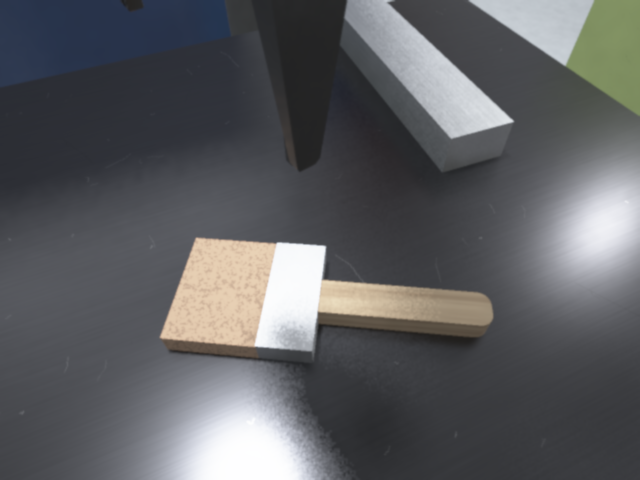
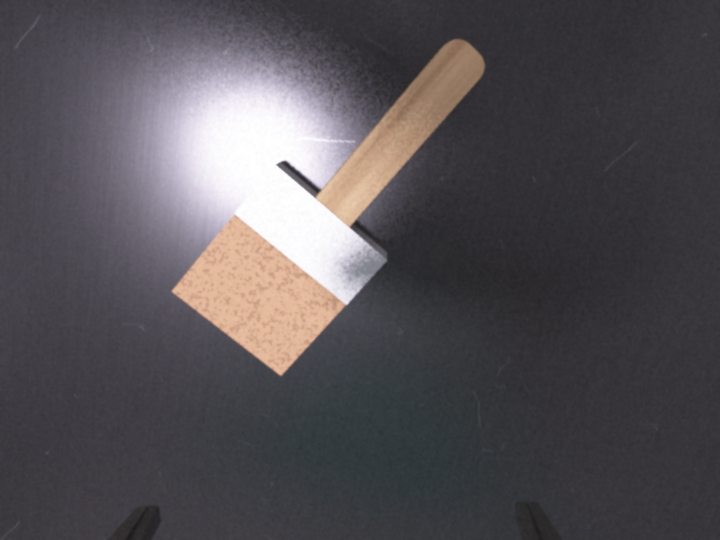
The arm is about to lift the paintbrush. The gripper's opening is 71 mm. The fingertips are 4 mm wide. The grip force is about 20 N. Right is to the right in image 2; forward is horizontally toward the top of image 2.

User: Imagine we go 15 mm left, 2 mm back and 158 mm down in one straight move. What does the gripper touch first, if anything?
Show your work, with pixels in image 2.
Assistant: Path of the gripper's tip: (335, 510) to (326, 281)
Height above the table: 148 mm to -10 mm
After 138 mm, a finger hits the paintbrush at (240, 294).
Answer: The paintbrush
